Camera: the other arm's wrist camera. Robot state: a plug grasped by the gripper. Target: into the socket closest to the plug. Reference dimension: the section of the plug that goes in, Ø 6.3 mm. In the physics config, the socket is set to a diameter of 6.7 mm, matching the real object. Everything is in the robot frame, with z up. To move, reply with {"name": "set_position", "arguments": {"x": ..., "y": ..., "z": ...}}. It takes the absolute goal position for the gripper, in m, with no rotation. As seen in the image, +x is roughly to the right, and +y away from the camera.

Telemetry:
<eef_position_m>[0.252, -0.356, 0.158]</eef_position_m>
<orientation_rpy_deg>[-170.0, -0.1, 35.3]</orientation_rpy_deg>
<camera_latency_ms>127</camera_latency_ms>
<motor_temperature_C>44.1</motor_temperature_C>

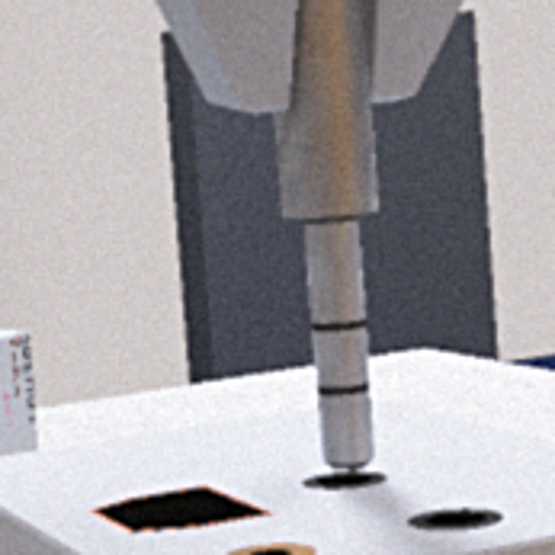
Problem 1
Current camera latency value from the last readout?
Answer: 127 ms
